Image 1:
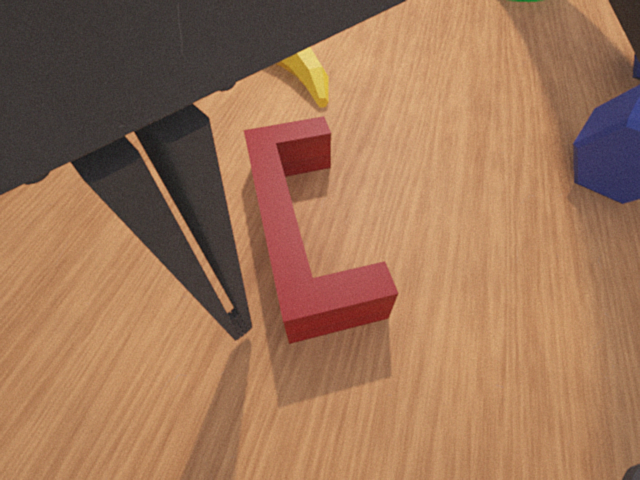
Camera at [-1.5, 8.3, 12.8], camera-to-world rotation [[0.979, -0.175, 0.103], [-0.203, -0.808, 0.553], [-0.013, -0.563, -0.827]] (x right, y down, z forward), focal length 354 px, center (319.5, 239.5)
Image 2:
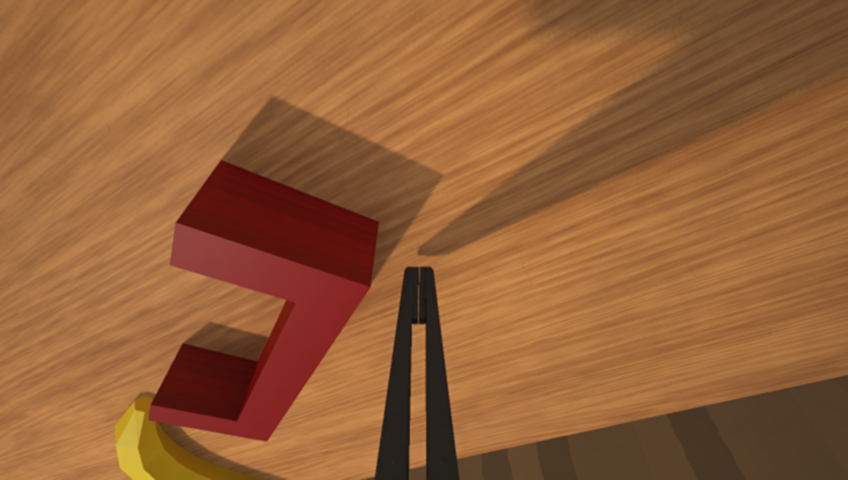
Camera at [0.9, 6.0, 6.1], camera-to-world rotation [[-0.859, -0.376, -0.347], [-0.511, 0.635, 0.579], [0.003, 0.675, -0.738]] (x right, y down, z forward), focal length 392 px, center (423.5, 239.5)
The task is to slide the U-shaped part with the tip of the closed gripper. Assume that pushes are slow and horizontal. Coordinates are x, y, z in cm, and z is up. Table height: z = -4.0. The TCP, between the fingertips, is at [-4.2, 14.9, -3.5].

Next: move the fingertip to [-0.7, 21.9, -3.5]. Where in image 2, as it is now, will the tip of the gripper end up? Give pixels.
[265, 338]

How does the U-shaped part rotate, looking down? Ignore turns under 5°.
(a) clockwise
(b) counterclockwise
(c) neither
c

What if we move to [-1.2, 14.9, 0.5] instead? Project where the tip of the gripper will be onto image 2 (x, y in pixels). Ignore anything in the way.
[318, 341]
